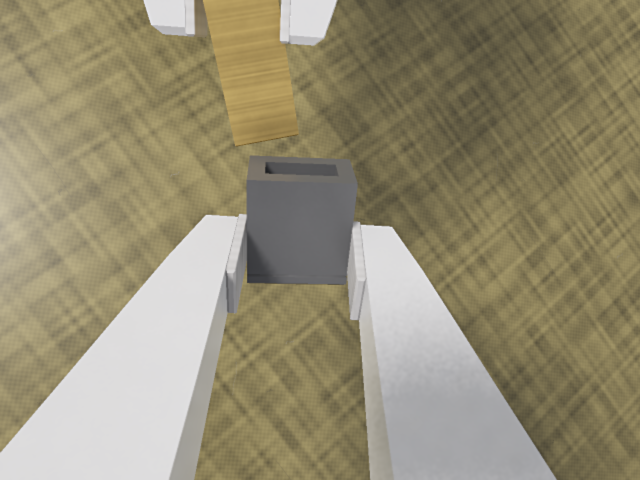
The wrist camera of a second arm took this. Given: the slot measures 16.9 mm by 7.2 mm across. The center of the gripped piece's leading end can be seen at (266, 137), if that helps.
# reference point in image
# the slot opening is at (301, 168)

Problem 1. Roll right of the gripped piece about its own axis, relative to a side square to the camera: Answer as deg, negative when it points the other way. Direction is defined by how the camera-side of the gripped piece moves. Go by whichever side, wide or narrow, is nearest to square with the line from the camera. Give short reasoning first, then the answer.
Across its tip, its midline runs from (234, 143) to (297, 131)
Square to the camera, that would run from (234, 142) to (297, 131)
So it's rolled about 2° right
Answer: +2
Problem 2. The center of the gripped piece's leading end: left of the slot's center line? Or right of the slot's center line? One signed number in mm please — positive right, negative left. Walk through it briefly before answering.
Tip at (266, 137), slot at (301, 168)
Gap along the axis ≈ 2.7 mm
Pushed straight in, it lands at (266, 147)
Its miss has a component of 36.0 px left
Scale that way ≈ 4.09 px/mm
Offset = 36.0 / 4.09 = 8.8 mm
Answer: -8.8
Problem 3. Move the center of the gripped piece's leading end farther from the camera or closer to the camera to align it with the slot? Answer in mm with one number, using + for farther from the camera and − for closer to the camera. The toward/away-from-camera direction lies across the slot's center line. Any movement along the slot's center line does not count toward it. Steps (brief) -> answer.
Tip at (266, 137), slot at (301, 168)
Gap along the axis ≈ 2.7 mm
Pushed straight in, it lands at (266, 147)
Its miss has a component of 19.7 px farther from the camera
Scale that way ≈ 1.48 px/mm
Offset = 19.7 / 1.48 = 13.3 mm
Answer: -13.3
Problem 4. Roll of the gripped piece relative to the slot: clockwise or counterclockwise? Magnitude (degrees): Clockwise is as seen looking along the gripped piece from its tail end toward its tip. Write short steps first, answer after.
Across its tip, its midline runs from (234, 143) to (297, 131)
Matched to the slot, that would run from (234, 141) to (297, 132)
So it's rolled about 7° counterclockwise
Answer: 7° counterclockwise
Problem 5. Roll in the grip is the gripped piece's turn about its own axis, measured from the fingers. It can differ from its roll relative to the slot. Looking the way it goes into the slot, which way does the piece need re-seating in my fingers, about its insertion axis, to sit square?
Clockwise
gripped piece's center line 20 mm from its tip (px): (250, 55)
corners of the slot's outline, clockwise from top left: (265, 161), (335, 164), (338, 176), (264, 173)
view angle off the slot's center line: 68°
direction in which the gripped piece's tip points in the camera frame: [0.13, 0.86, 0.50]
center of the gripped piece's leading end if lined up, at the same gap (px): (302, 158)
